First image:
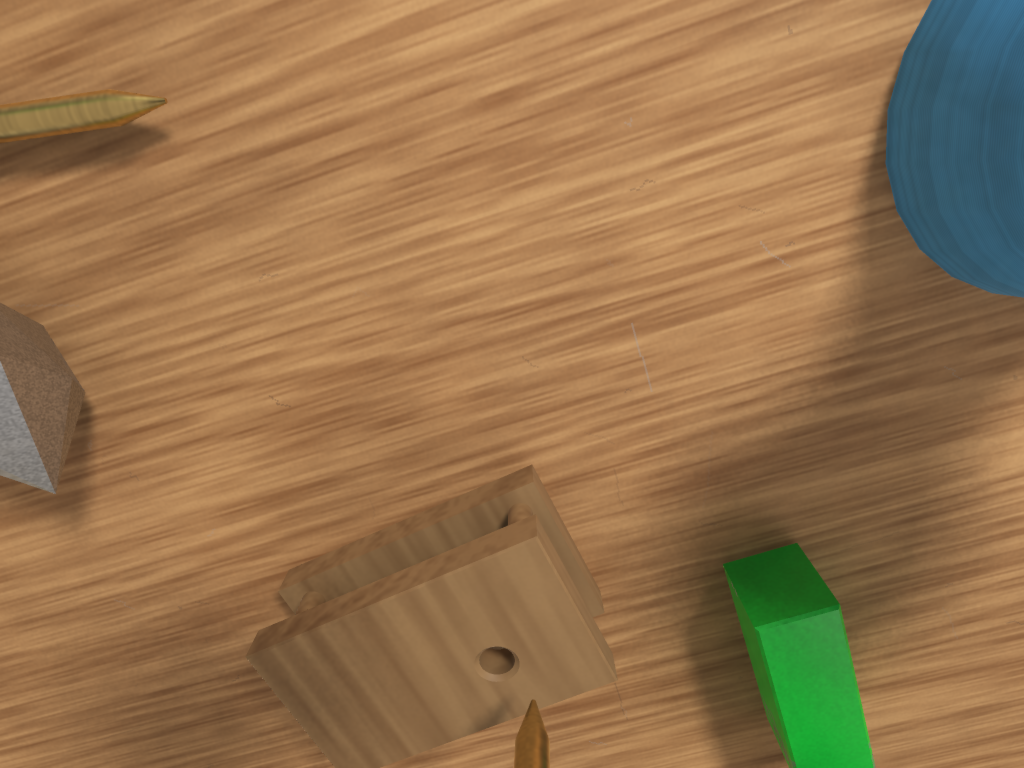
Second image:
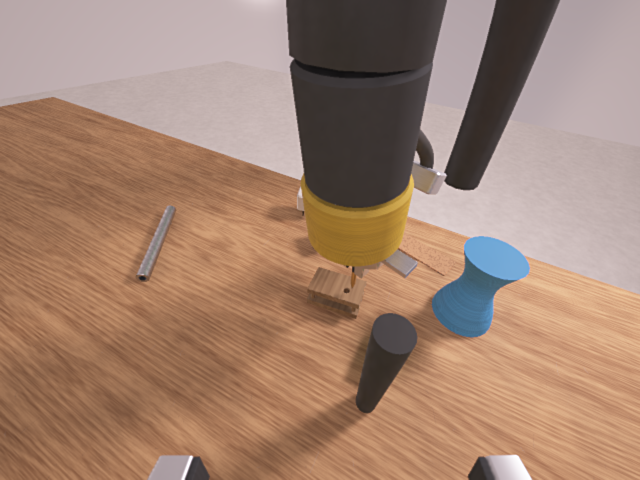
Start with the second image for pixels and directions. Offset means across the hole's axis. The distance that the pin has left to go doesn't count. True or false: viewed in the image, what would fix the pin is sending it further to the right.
False
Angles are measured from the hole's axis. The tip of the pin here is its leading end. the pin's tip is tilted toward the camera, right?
yes
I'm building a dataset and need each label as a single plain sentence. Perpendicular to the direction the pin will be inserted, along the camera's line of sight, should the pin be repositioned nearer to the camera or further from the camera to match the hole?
It should be repositioned further from the camera.
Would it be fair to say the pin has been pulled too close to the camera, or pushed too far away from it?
pulled
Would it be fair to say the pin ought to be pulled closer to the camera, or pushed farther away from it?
pushed
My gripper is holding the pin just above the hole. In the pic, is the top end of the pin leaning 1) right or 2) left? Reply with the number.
2
